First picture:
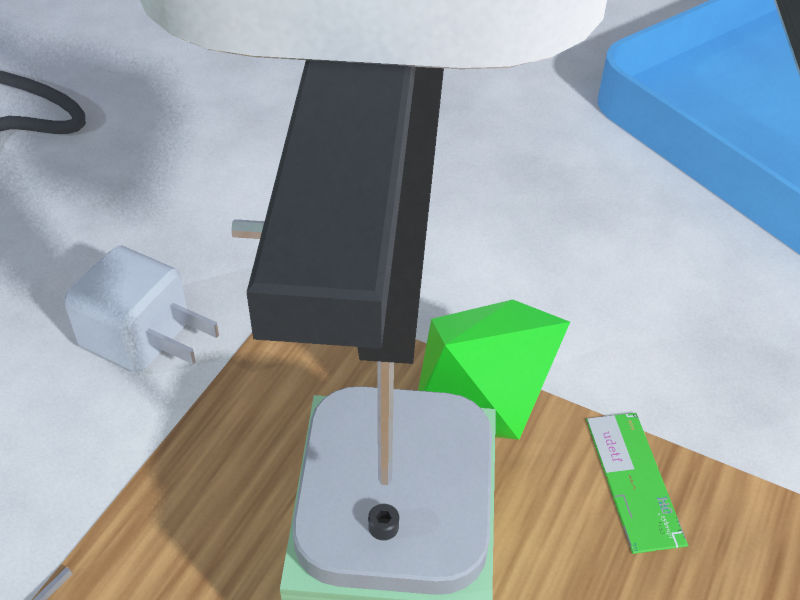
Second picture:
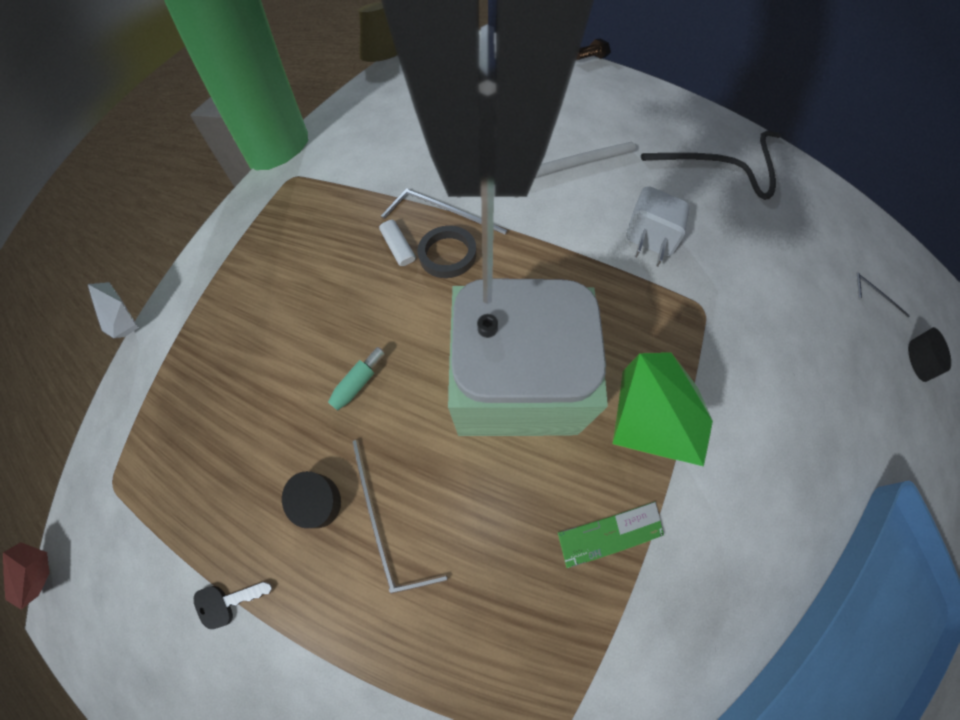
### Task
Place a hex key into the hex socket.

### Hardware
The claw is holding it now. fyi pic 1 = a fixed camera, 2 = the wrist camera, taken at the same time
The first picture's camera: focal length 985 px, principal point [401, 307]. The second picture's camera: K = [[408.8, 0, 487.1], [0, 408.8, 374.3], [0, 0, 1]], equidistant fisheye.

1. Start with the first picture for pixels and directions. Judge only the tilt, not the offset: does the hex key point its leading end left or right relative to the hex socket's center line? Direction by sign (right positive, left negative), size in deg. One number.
0
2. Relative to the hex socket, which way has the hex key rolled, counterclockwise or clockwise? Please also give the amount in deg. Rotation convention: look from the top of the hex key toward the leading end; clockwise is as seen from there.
0°
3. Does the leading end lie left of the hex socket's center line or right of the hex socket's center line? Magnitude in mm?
right, 0.1 mm
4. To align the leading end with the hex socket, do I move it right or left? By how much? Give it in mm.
left, 0.1 mm
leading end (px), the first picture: [384, 480]
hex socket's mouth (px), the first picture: [383, 516]
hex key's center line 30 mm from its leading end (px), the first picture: [385, 393]
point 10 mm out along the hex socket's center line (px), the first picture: [384, 492]
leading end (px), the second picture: [487, 300]
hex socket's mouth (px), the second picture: [487, 322]
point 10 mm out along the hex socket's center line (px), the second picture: [487, 307]
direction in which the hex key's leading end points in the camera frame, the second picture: [0.00, 0.34, 0.94]
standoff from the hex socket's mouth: 14.7 mm
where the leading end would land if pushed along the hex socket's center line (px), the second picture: [487, 322]
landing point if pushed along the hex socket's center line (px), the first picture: [384, 516]
